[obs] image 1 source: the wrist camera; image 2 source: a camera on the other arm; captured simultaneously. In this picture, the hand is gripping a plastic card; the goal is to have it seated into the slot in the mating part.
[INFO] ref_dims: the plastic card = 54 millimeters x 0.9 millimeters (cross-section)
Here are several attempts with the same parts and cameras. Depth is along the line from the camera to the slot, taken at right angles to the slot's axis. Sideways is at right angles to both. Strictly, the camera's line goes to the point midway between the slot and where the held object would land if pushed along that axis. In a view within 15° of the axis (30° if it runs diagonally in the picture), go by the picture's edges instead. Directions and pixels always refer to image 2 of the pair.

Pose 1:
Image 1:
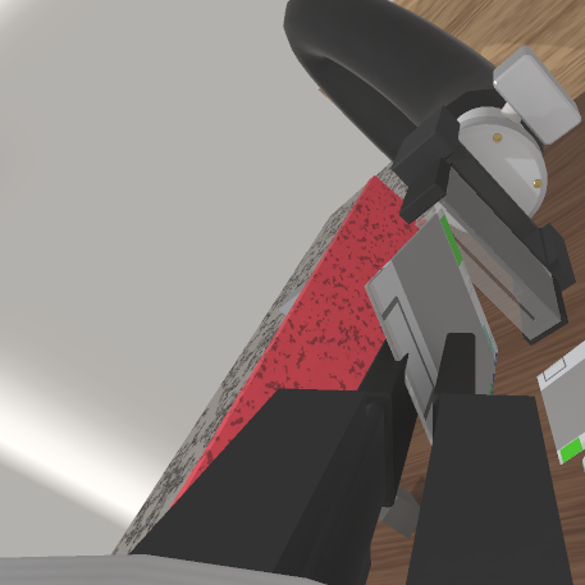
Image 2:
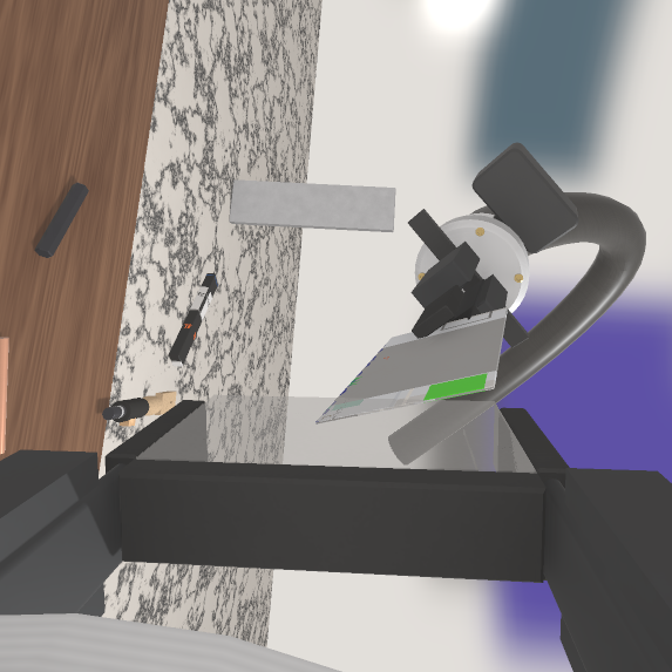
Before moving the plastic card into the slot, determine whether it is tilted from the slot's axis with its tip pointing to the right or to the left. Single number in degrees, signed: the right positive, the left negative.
-13.3
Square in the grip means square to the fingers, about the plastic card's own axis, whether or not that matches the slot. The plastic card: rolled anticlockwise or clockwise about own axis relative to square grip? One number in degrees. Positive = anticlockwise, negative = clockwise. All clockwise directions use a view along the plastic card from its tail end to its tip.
20.7
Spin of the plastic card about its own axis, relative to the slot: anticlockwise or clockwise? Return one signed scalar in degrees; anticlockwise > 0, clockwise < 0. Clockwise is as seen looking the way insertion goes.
-18.8
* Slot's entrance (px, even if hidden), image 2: [351, 428]

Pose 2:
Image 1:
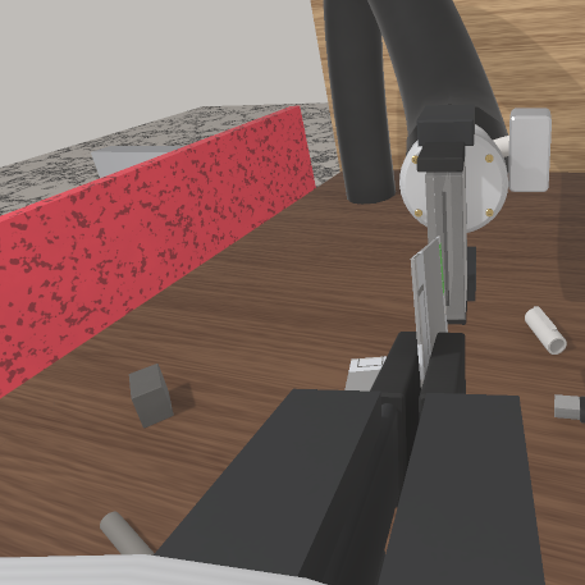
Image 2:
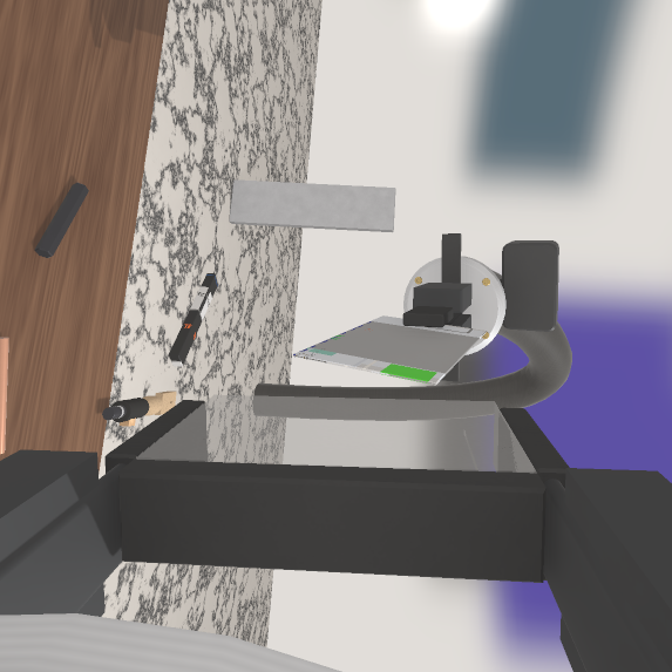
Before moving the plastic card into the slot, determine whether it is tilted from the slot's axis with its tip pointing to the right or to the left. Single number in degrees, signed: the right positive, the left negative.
-19.1
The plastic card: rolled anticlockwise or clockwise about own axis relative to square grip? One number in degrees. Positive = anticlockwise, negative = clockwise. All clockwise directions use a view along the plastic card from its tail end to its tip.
4.4
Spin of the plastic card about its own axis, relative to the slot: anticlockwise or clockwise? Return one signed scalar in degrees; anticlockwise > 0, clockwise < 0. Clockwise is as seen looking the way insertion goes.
4.0
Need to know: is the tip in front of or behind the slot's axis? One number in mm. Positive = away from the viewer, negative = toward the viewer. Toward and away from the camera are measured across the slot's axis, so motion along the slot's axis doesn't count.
-1.9
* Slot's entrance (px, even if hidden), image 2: [351, 428]

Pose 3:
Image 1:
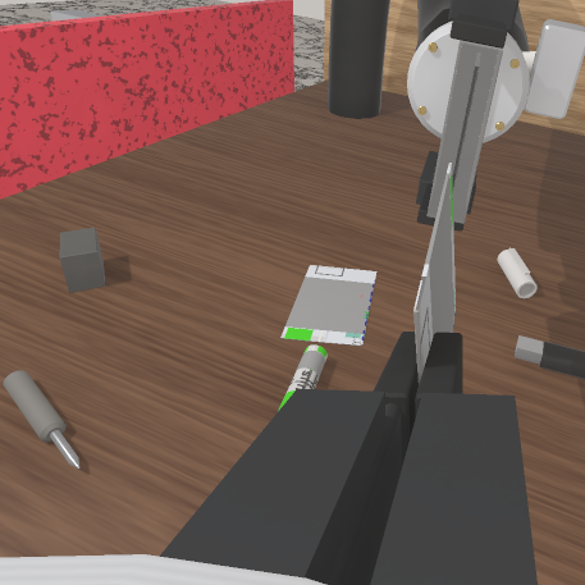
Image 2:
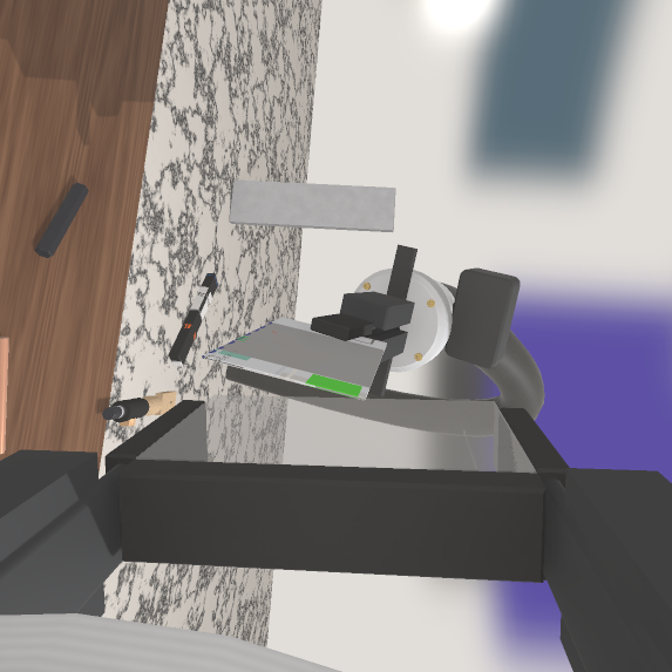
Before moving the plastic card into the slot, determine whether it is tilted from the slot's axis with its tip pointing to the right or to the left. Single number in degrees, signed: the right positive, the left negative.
-2.7
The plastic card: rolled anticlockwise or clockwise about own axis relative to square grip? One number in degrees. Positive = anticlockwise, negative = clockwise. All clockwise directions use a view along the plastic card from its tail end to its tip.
0.0
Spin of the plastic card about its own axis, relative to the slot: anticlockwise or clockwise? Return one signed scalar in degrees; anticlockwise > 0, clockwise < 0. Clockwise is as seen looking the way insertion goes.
12.5
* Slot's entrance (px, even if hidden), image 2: [351, 428]

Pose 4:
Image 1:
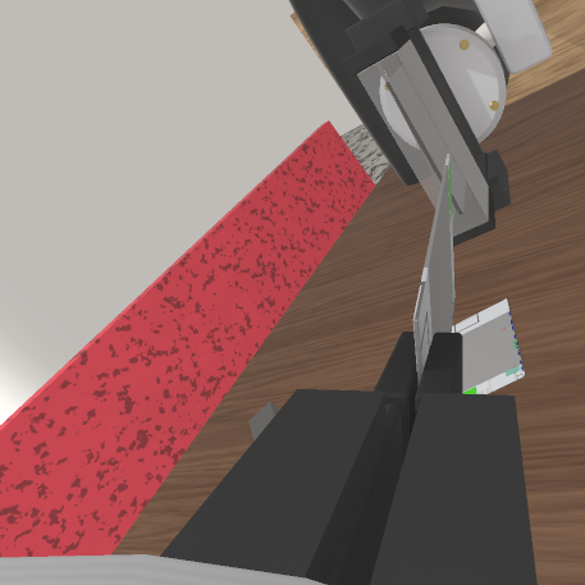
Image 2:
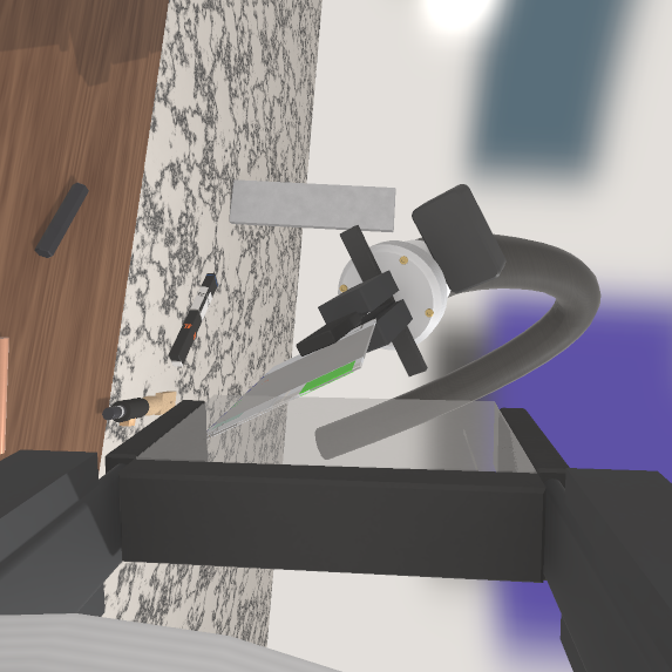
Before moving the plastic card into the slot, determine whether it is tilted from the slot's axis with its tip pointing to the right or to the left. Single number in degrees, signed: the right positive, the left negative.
0.0
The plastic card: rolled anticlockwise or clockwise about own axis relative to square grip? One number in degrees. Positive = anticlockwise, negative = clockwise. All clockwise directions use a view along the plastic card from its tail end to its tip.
0.0
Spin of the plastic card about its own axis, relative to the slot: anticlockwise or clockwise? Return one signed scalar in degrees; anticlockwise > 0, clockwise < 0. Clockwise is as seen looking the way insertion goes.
-26.0
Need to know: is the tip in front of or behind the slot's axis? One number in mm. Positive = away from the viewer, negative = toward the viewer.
11.8
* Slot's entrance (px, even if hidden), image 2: [351, 428]
